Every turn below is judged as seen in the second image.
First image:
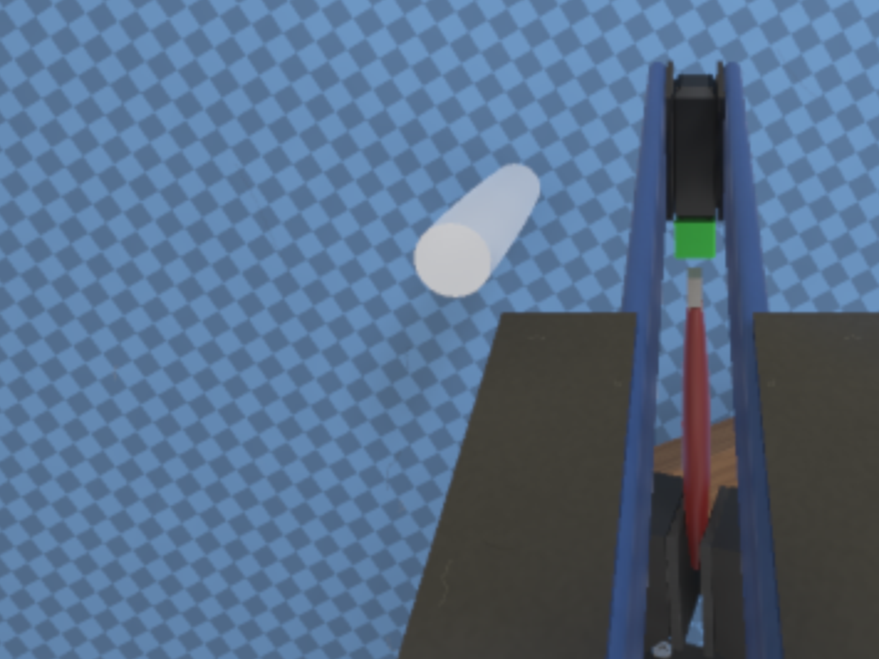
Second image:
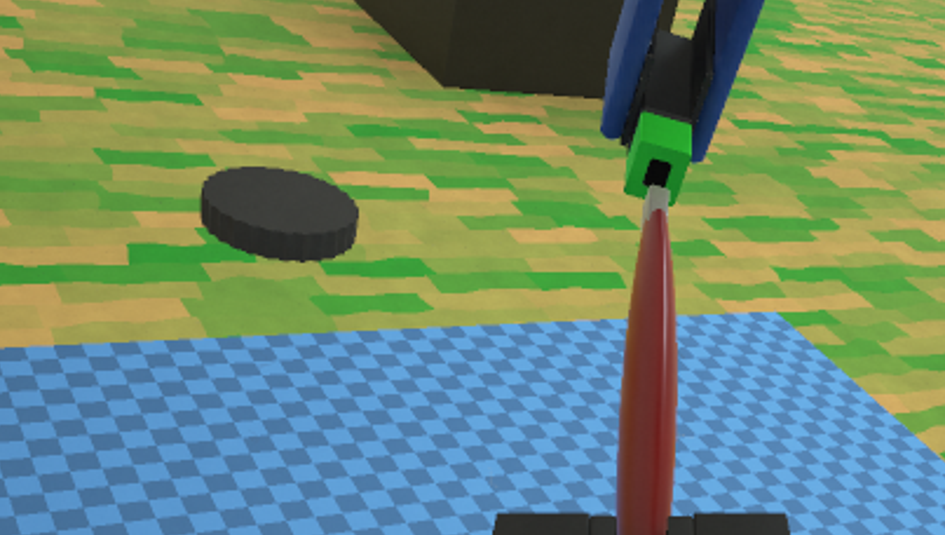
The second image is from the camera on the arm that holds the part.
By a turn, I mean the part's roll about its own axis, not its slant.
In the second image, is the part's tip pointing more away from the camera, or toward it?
Away
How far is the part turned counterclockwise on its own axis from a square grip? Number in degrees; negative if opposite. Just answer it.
-16
